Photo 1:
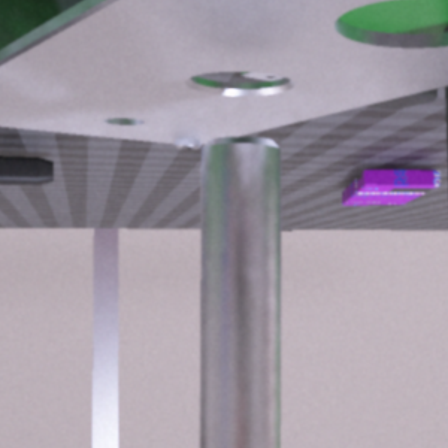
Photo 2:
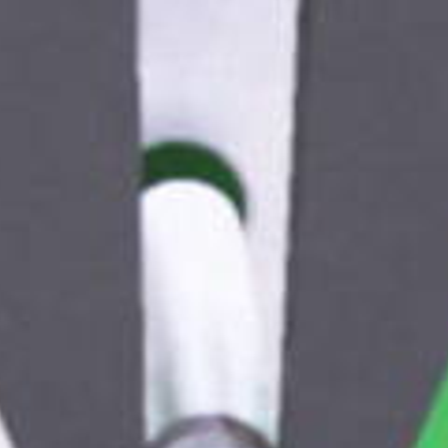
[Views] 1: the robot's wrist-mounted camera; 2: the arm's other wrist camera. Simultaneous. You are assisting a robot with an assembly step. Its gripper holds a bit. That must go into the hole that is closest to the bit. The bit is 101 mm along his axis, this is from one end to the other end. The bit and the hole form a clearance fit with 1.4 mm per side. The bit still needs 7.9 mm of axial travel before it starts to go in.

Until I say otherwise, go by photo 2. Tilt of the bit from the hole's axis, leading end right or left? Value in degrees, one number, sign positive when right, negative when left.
0
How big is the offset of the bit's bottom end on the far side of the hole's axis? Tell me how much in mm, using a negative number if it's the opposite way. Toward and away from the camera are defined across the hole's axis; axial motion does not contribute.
-1
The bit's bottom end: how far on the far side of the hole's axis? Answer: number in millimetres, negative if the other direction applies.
-1
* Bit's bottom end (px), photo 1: (241, 141)
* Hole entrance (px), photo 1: (240, 84)
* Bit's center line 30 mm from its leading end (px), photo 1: (240, 373)
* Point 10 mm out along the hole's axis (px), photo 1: (241, 159)
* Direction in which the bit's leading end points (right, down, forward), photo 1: [0.00, -1.00, 0.07]
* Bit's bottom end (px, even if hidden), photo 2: (180, 234)
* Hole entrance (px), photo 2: (175, 214)
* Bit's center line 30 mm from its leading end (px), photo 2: (198, 387)
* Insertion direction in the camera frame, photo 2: [-0.04, -0.56, 0.82]
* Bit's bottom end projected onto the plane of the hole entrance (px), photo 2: (176, 200)
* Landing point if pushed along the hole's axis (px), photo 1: (241, 82)
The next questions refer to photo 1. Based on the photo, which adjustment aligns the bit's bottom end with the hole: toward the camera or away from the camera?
Away
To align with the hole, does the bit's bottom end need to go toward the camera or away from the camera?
Away
